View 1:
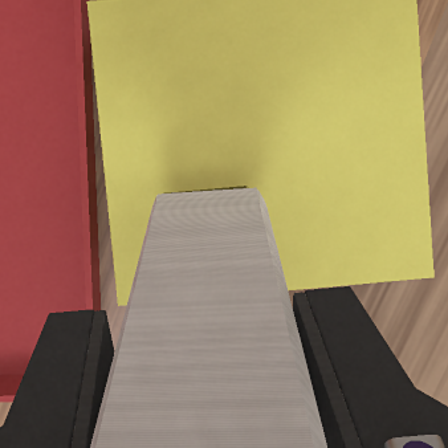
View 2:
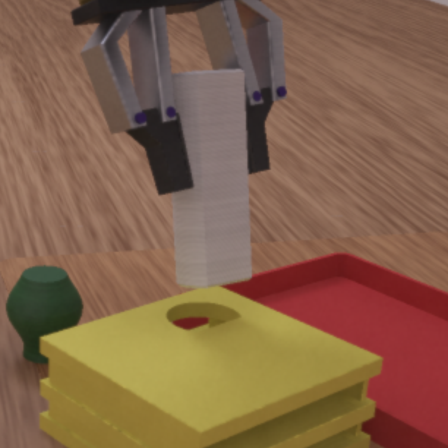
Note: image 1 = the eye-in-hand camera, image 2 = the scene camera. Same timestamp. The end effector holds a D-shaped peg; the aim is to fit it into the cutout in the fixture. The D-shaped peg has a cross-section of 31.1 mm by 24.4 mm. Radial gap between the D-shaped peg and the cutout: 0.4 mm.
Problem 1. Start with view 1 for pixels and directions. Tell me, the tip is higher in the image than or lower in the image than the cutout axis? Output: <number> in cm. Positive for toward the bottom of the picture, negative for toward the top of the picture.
-0.44
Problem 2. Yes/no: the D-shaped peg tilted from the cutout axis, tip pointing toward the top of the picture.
yes
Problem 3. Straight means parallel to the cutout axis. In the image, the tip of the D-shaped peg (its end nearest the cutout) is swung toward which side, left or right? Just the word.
right
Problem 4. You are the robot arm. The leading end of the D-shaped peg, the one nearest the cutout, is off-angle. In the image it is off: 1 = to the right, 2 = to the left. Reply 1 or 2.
1
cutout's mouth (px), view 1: (207, 219)
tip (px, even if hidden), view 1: (209, 219)
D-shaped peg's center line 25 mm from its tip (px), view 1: (209, 276)
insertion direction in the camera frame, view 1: [0.00, -0.06, 1.00]
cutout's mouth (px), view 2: (204, 317)
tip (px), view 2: (214, 282)
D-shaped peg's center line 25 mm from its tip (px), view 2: (211, 222)
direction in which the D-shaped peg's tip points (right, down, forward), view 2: [0.08, 0.98, 0.19]
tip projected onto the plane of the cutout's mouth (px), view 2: (211, 320)
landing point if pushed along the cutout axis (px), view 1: (205, 205)
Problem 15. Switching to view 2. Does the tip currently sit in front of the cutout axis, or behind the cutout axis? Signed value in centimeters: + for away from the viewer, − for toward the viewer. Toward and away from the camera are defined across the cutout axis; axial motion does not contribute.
-0.31
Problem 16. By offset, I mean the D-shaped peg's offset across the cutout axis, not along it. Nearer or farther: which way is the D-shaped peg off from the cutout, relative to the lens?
Nearer
